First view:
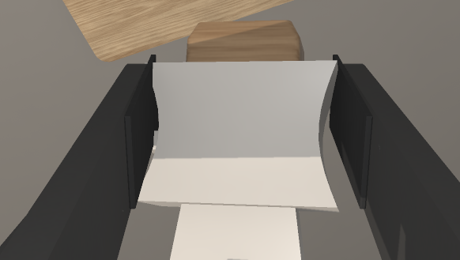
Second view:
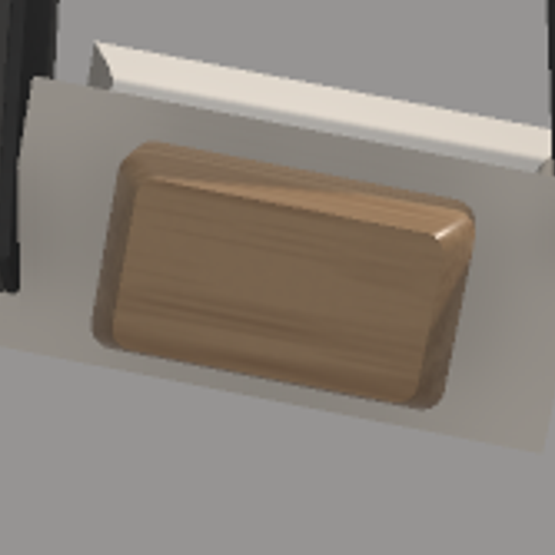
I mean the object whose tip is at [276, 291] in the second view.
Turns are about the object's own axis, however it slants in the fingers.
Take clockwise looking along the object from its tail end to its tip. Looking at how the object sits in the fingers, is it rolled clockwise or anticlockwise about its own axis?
Anticlockwise

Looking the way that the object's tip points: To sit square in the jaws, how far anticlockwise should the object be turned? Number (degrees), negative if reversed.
-11
